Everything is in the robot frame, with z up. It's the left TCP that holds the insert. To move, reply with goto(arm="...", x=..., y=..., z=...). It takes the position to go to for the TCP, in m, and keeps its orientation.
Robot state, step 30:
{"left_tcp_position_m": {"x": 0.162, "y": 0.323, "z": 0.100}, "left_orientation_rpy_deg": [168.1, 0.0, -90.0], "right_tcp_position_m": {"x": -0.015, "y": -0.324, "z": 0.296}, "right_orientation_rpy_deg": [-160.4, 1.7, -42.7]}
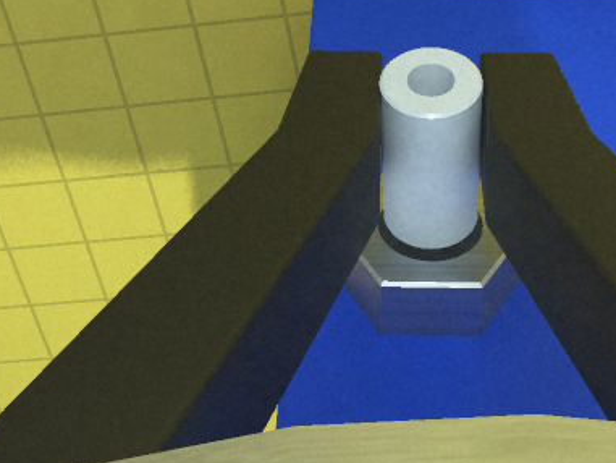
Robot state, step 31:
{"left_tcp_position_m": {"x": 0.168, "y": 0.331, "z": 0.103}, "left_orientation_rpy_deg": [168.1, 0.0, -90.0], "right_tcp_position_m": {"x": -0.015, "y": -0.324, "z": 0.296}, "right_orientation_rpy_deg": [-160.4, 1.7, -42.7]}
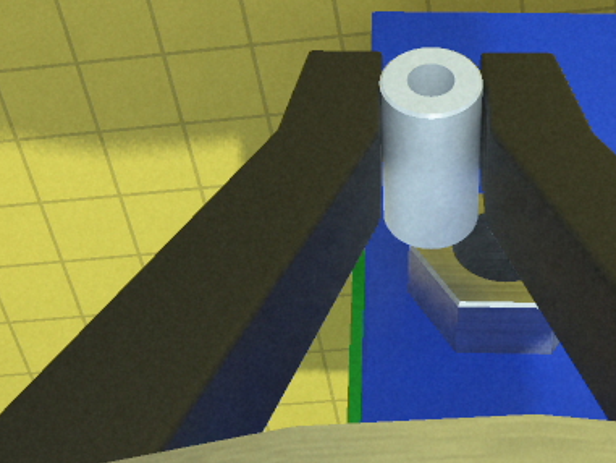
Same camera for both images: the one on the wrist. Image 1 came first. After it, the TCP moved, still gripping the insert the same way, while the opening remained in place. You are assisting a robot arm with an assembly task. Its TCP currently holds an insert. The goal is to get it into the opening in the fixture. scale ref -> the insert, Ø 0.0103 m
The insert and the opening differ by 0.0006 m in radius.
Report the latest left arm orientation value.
[168.1, 0.0, -90.0]
